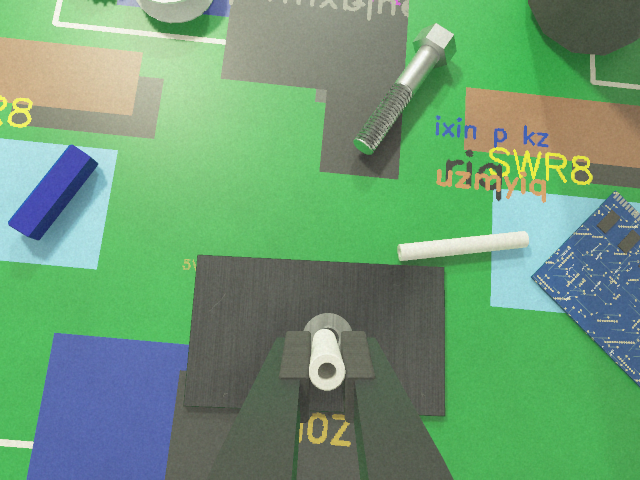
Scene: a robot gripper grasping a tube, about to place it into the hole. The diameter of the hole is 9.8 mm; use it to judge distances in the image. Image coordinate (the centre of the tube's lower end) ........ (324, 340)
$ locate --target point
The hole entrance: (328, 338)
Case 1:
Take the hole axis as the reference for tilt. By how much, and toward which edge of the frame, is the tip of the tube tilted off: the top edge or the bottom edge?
5° toward the top edge
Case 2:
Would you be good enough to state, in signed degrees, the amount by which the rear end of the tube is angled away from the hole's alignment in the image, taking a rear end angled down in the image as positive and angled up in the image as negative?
+5°
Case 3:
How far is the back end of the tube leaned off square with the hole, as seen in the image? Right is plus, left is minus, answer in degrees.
-3°
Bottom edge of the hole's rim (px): (328, 350)
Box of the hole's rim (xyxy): [317, 327, 339, 350]
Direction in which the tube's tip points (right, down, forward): [0.00, 0.10, 1.00]
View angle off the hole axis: 4 degrees
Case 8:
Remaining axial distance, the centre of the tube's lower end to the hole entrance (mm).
Hard to tell from nearly end-on: about 39 to 62 mm. A look from the side would settle it.
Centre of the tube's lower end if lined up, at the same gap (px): (336, 340)
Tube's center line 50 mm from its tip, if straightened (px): (336, 344)
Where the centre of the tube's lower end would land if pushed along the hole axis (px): (318, 338)
